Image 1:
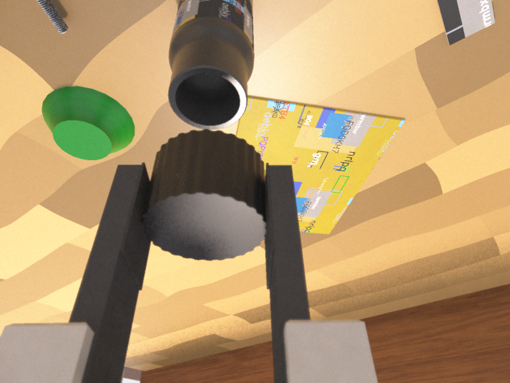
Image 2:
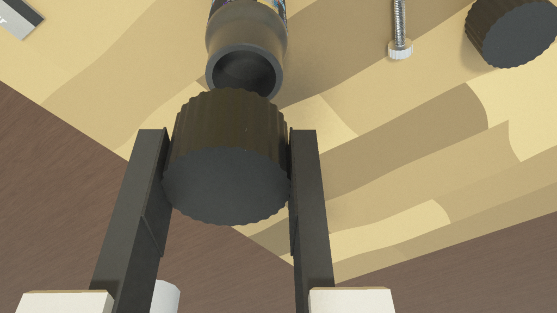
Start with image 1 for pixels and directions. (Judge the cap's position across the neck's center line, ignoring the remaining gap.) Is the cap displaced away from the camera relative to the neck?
Yes
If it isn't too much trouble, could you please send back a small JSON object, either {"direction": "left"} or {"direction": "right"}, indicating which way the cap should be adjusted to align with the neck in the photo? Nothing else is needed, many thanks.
{"direction": "left"}
